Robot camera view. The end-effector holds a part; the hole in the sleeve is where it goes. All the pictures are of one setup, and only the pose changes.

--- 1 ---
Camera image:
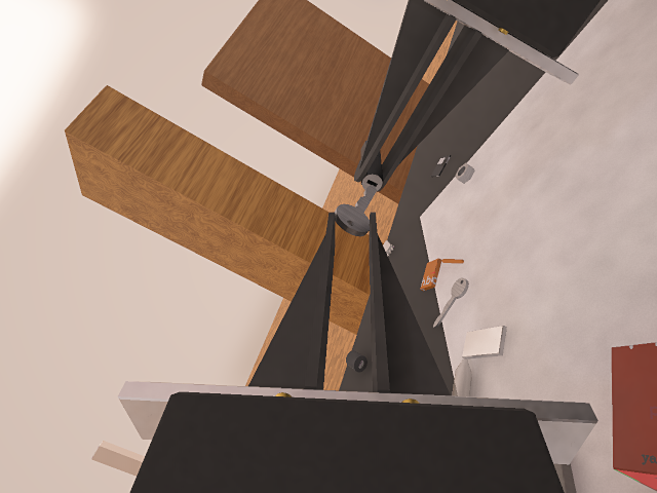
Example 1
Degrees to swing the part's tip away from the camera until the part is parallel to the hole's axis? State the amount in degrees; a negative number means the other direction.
-7.2
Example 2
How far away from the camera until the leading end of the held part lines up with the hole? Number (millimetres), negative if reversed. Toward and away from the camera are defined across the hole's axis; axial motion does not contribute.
+1.9
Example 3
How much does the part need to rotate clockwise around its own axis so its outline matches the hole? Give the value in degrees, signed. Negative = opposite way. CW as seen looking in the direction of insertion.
-2.0
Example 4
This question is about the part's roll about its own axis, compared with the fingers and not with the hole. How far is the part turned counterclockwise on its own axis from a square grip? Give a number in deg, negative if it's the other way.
-29.8

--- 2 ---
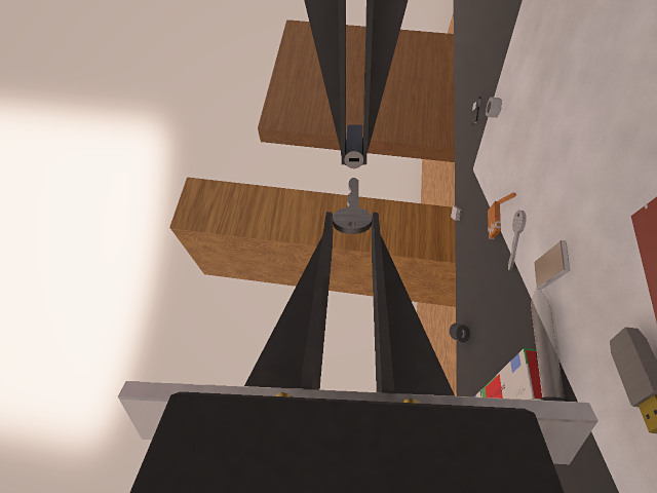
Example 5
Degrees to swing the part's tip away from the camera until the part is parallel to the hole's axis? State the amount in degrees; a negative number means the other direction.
0.0
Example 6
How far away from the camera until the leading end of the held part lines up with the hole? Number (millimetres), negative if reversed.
0.0
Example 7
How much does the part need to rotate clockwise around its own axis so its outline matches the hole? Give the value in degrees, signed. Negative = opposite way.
0.0
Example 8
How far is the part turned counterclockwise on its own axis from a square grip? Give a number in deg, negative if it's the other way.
0.0
